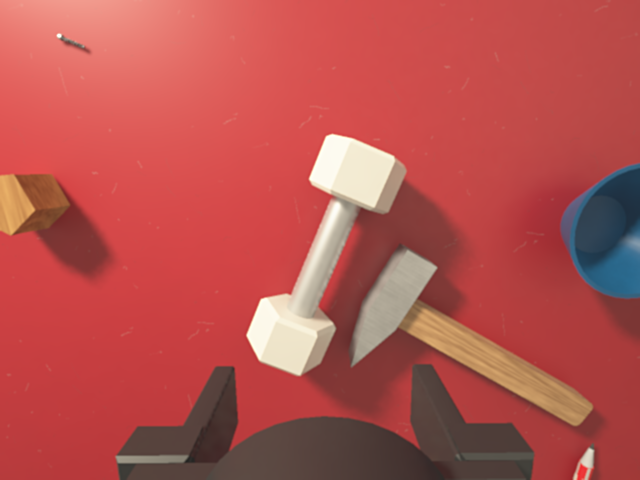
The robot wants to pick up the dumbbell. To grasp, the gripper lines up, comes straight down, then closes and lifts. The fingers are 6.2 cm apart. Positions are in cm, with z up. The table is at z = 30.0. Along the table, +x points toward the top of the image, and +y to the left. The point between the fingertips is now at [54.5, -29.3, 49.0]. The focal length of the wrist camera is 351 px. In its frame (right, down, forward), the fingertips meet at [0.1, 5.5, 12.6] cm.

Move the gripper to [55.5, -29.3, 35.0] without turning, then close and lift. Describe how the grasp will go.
The fingers miss it, and close on air.
